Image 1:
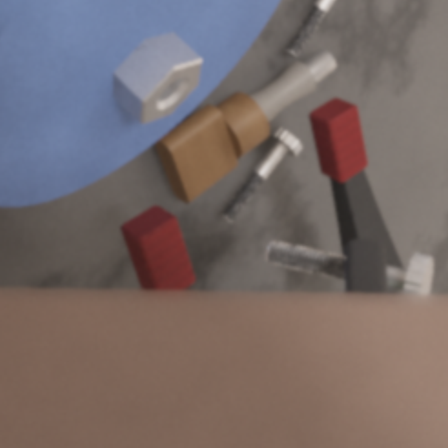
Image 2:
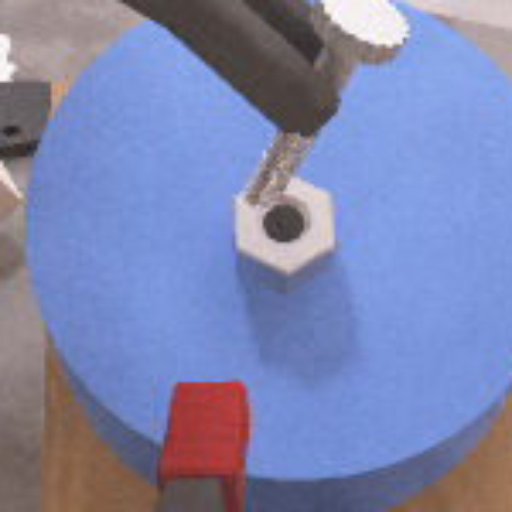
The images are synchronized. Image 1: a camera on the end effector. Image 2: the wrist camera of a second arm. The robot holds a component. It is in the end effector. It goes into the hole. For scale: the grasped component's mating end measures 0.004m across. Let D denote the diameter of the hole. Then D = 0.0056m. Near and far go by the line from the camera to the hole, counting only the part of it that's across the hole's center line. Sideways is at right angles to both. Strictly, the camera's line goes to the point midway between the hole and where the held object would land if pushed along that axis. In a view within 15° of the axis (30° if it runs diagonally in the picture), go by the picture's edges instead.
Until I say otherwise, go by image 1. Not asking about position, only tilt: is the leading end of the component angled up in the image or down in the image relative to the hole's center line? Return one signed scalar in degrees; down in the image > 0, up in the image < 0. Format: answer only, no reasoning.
30

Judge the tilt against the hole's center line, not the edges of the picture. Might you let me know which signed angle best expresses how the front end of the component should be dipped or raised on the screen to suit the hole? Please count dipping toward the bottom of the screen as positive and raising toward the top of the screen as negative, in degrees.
-30°

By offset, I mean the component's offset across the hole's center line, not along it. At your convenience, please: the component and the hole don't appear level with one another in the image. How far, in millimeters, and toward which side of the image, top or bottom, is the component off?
Toward the bottom, 7.6 mm

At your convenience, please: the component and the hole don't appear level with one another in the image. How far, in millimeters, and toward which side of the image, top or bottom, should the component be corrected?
Toward the top, 7.6 mm

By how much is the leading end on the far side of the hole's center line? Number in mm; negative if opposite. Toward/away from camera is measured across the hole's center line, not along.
7.8

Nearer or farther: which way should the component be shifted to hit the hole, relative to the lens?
Nearer

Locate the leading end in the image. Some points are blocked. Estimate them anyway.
(270, 251)

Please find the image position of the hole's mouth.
(173, 93)

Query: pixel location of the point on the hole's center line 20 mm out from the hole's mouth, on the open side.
(255, 171)

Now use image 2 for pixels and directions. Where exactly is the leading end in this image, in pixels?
(259, 199)

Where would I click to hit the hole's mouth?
(283, 220)

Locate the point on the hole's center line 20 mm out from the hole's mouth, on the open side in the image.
(287, 153)

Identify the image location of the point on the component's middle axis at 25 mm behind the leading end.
(356, 29)

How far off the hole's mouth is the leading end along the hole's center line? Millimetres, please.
29.6 mm

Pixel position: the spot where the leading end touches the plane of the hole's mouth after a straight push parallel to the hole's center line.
(257, 294)

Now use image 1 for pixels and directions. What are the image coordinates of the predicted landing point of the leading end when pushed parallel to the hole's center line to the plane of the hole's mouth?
(152, 135)
